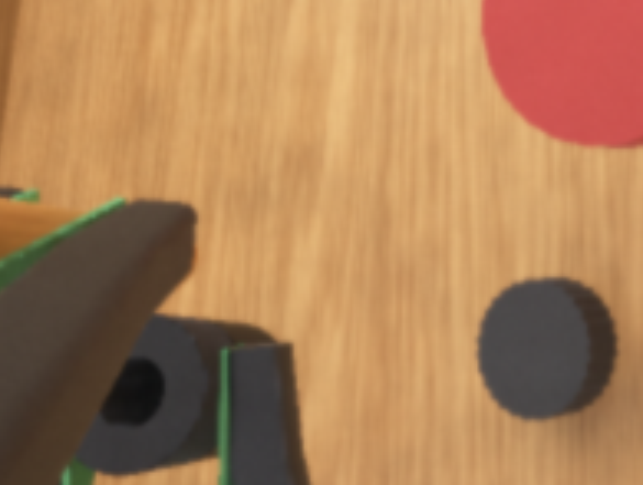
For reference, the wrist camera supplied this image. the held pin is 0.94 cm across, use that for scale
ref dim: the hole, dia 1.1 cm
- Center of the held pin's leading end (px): (165, 259)
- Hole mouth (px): (131, 392)
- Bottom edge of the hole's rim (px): (123, 429)
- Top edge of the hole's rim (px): (138, 356)
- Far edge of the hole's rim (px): (98, 389)
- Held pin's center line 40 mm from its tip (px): (40, 248)
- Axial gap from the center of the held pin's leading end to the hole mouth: 26.1 mm
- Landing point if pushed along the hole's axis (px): (228, 273)
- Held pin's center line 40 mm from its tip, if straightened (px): (23, 228)

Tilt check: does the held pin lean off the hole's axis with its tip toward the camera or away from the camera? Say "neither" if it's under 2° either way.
Away

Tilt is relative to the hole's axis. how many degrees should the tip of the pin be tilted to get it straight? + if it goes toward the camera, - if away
+3.6°

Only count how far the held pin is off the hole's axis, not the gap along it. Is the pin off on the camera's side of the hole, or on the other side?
the camera's side

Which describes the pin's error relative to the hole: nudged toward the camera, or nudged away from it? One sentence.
It's nudged toward the camera.

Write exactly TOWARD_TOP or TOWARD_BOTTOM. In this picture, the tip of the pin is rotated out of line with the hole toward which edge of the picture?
TOWARD_TOP
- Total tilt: 4.7°
